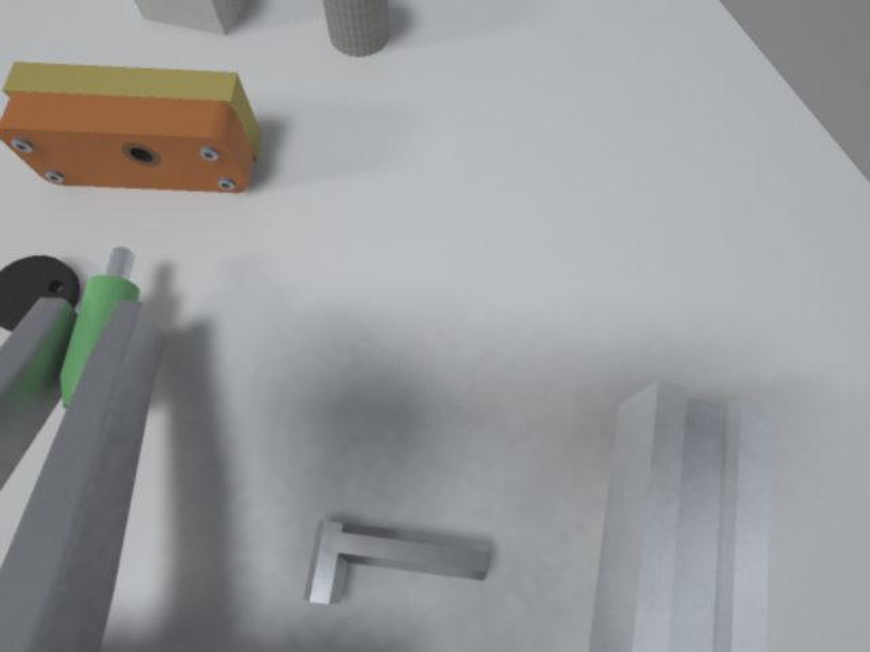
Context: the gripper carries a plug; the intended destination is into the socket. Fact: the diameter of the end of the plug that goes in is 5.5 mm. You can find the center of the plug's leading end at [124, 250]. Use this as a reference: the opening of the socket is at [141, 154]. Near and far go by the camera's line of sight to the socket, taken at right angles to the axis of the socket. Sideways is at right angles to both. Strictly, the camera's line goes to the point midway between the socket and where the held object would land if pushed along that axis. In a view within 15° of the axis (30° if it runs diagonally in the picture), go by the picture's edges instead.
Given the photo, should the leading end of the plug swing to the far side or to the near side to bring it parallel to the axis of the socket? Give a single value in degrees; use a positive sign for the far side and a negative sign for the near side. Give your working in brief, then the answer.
If it were straight, the plug would be seen about 66° from end-on
It's seen about 60° from end-on
Its rear end leans 66 - 60 = 6° to the near side, so its leading end points to the far side
Answer: -6
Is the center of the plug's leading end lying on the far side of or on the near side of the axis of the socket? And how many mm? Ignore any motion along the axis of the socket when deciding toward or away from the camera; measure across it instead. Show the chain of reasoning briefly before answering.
Leading end at [124, 250], socket at [141, 154]
Gap along the axis ≈ 28.9 mm
Pushed straight in, it lands at [148, 161]
Its miss has a component of 4.1 px to the far side
Scale that way ≈ 1.97 px/mm
Offset = 4.1 / 1.97 = 2.1 mm
Answer: Far side, 2.1 mm
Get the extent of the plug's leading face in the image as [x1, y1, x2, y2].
[115, 246, 132, 255]
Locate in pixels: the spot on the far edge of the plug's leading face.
[123, 254]
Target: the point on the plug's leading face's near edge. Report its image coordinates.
[125, 247]
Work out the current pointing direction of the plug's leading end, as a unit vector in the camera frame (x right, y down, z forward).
[-0.03, -0.91, 0.42]
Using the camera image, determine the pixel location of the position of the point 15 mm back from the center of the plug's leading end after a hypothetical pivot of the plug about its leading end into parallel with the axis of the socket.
[109, 302]
